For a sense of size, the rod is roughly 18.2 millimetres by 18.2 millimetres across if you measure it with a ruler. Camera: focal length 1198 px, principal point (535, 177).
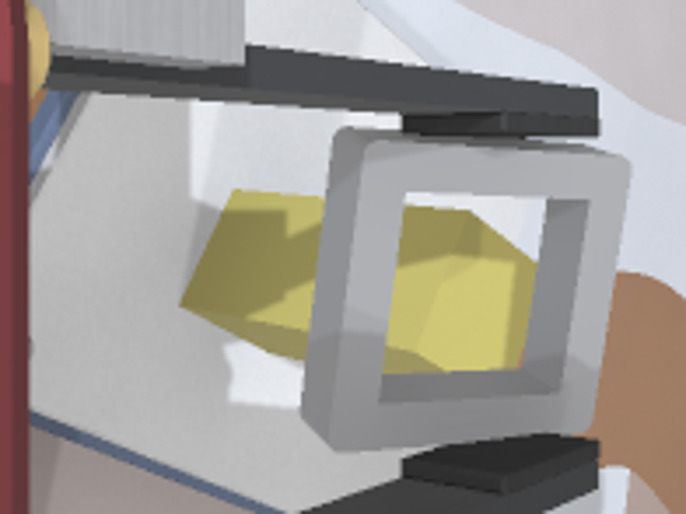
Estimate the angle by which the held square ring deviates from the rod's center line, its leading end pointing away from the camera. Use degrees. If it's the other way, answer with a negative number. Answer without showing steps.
+18
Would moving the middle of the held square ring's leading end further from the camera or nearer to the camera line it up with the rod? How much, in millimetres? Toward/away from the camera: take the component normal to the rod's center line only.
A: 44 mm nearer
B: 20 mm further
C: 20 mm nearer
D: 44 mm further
B
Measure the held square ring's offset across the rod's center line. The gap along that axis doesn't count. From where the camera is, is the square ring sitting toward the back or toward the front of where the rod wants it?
front
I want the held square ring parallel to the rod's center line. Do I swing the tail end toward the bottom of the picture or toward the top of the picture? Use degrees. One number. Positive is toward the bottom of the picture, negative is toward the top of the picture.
-12
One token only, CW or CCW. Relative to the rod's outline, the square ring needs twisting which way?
CW
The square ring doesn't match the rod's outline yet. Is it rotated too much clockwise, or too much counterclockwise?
It's rotated too much counterclockwise.
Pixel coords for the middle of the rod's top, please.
(486, 310)
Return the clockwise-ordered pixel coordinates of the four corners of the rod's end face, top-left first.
(469, 210), (549, 273), (502, 405), (414, 351)
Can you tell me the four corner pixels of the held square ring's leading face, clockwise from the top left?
(332, 124), (591, 143), (551, 406), (296, 423)
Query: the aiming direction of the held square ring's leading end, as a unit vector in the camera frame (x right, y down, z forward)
[-0.51, -0.20, 0.84]
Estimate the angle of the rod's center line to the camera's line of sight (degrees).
50
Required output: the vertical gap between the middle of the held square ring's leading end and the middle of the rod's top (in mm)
11
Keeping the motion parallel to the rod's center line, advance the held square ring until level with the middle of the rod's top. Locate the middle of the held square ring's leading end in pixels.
(374, 266)
